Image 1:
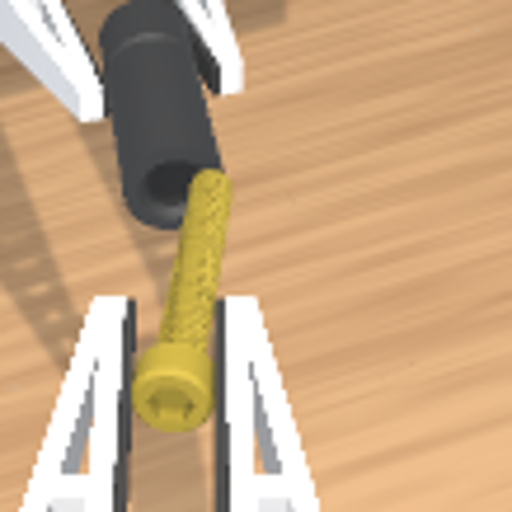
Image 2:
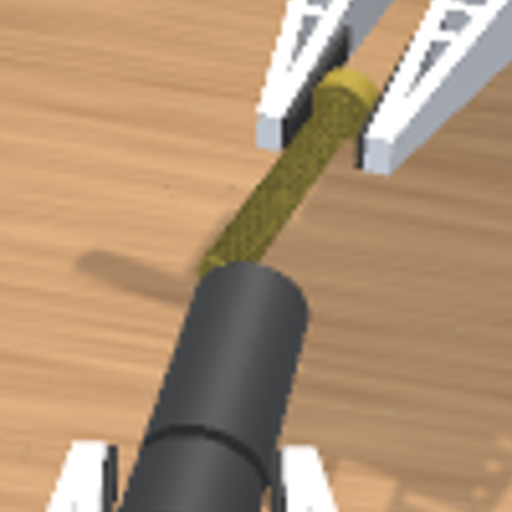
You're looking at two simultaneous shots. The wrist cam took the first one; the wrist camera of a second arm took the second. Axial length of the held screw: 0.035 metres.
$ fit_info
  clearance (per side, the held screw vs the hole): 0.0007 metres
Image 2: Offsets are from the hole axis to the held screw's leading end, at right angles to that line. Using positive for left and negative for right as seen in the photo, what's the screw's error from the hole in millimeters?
+4 mm
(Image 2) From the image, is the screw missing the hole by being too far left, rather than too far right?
Yes
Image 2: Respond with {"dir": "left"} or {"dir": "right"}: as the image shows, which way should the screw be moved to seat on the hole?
{"dir": "right"}
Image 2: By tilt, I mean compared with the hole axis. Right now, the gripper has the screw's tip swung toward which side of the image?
Left
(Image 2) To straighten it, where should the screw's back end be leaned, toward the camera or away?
It should be leaned away from the camera.
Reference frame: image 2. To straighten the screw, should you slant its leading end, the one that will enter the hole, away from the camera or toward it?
toward
